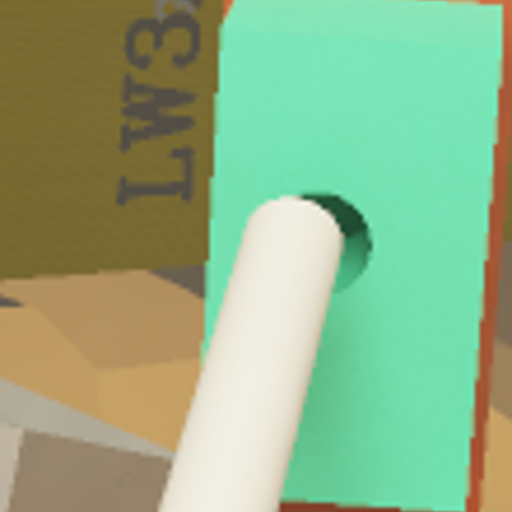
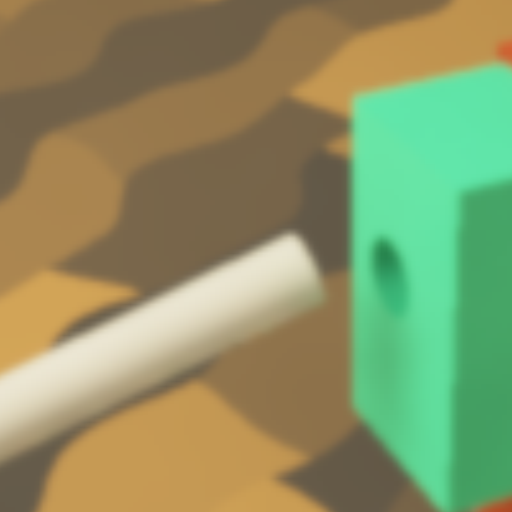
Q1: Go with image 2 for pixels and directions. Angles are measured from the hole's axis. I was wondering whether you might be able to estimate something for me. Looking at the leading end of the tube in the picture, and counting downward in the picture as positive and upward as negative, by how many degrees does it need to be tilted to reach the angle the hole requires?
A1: +12°
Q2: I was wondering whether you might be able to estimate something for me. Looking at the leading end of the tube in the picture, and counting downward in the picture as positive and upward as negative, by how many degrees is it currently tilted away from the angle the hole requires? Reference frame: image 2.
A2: -12°
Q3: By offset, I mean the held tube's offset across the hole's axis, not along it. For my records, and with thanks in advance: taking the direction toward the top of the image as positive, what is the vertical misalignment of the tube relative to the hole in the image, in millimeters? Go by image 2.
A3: +4 mm
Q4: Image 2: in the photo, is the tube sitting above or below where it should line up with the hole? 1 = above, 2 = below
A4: 1
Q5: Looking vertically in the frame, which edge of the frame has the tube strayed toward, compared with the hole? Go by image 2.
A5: The top edge
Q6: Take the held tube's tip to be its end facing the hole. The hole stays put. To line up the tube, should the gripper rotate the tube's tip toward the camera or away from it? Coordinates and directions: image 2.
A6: Rotate the tip 12° away from the camera.
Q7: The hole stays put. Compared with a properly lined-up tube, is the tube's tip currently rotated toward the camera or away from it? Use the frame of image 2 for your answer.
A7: The tip is rotated 12° toward the camera.
